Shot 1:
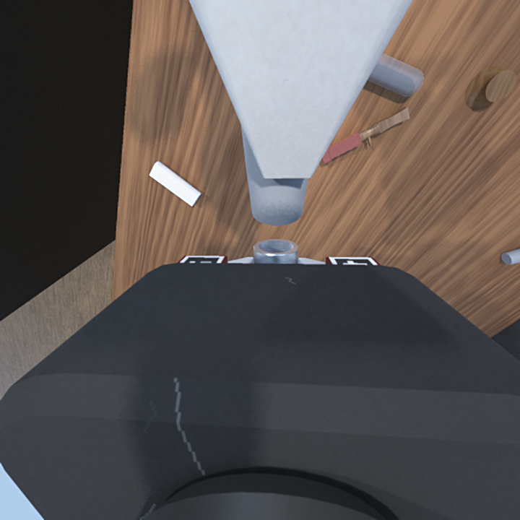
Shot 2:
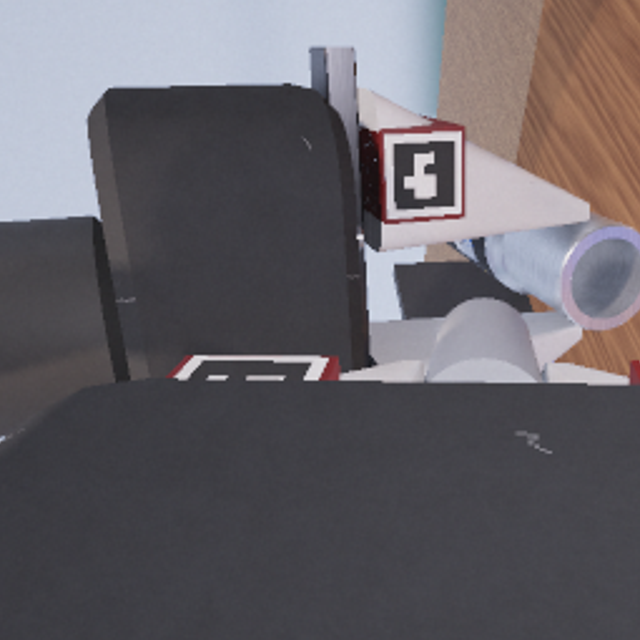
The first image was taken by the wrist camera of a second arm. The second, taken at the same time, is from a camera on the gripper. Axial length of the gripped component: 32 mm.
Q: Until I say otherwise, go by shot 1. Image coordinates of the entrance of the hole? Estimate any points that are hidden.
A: (276, 246)
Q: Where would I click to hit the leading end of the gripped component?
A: (277, 210)
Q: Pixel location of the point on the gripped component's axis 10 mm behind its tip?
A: (277, 182)
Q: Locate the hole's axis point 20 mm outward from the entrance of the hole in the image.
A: (276, 210)
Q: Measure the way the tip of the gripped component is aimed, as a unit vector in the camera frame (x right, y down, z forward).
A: [0.04, 0.70, 0.71]
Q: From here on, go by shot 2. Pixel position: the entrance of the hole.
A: (608, 279)
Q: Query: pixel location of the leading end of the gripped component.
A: (483, 342)
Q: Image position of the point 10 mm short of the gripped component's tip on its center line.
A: (483, 363)
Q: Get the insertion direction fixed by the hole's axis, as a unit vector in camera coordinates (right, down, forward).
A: [-0.32, -0.38, 0.87]
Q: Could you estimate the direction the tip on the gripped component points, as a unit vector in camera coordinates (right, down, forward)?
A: [0.04, -0.41, 0.91]
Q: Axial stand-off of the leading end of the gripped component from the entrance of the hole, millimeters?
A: 28.8 mm
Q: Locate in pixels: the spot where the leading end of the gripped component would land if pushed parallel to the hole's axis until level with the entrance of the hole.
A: (436, 298)
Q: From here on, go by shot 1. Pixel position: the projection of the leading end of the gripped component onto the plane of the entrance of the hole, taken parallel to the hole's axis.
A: (276, 284)
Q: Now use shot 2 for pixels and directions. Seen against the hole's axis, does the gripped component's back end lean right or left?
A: Left
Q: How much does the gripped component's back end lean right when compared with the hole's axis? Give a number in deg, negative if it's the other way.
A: -21
